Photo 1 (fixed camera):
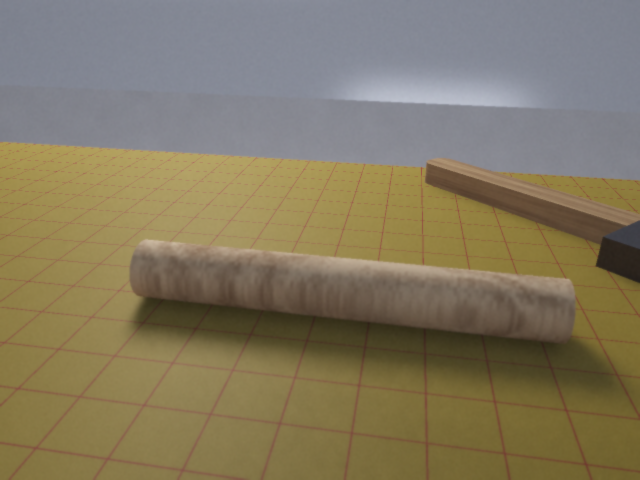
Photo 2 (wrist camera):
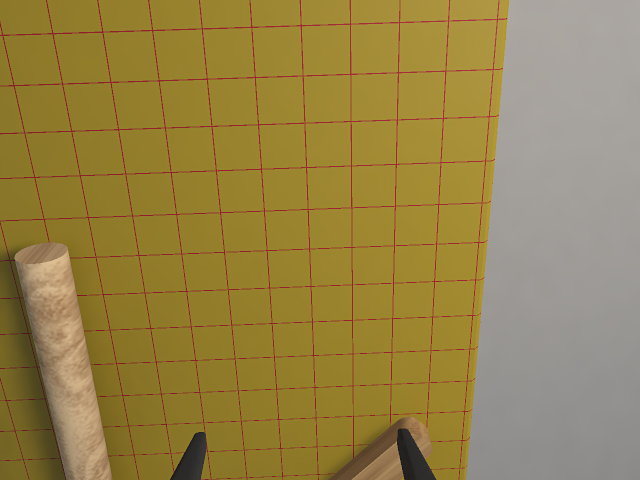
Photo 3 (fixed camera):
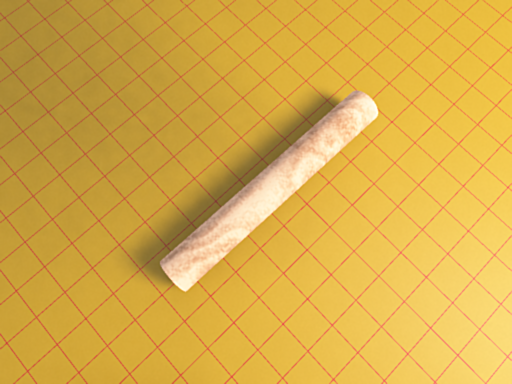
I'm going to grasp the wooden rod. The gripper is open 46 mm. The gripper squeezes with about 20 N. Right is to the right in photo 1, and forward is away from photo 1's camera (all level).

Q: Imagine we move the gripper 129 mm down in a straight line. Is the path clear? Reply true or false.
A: false
